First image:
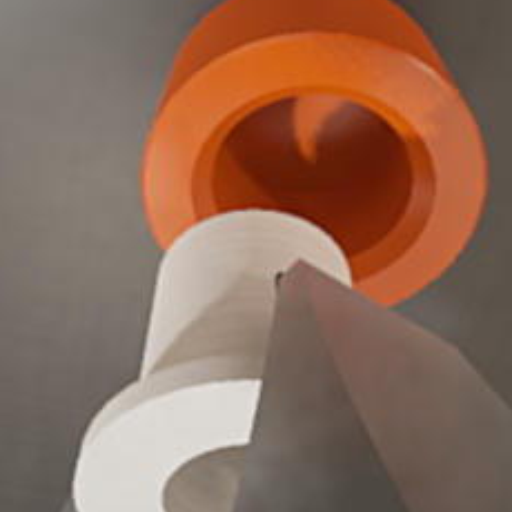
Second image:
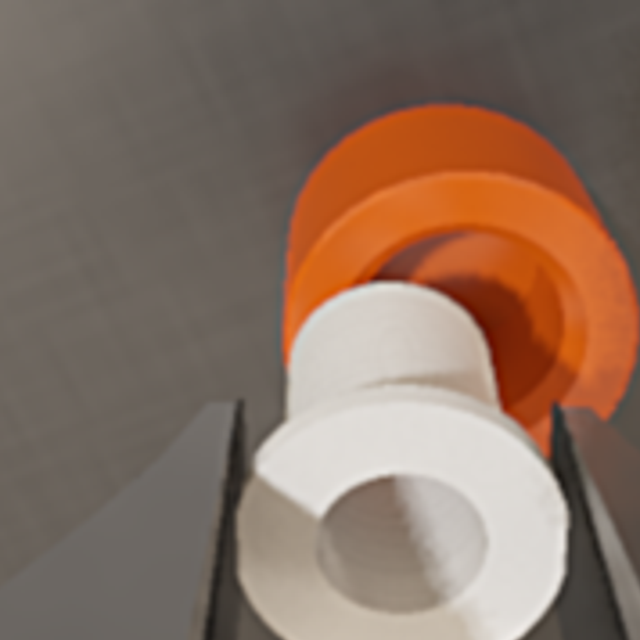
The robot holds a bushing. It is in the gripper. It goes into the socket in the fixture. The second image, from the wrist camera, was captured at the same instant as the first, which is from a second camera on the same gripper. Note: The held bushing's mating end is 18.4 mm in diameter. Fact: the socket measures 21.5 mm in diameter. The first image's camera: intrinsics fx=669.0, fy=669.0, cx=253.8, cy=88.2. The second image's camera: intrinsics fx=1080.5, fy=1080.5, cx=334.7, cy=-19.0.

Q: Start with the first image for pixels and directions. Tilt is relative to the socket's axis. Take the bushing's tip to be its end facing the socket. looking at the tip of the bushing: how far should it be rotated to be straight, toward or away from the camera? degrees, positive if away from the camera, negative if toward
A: +2°

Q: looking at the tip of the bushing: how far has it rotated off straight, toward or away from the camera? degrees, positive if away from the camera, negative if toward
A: -2°

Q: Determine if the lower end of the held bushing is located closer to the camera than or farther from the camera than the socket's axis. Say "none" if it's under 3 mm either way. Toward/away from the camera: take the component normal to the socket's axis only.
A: Farther

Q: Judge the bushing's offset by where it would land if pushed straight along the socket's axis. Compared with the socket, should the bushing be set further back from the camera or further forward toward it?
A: Further forward

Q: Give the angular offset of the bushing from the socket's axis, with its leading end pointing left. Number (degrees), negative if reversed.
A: +1

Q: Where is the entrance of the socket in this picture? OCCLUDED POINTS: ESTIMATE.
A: (312, 195)

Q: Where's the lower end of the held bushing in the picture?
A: (254, 286)

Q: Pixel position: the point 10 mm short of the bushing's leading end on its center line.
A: (254, 374)

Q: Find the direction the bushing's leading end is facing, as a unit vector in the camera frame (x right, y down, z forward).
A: [0.00, -0.47, 0.88]

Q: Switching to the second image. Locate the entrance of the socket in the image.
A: (461, 339)

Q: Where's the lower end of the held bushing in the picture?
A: (389, 371)

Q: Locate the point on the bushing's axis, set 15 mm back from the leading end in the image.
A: (397, 490)

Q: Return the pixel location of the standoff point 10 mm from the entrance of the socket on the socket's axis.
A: (475, 400)

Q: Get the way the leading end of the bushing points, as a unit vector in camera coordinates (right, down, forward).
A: [0.01, -0.28, 0.96]

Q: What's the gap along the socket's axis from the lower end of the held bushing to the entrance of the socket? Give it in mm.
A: 7.8 mm

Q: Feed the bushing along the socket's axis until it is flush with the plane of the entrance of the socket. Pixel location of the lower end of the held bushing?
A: (384, 325)

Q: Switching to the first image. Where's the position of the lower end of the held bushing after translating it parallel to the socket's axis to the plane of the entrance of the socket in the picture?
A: (256, 236)

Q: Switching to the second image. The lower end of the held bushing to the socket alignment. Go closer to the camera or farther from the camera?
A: Farther

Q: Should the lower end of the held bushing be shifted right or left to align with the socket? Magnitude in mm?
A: 7.4 mm right
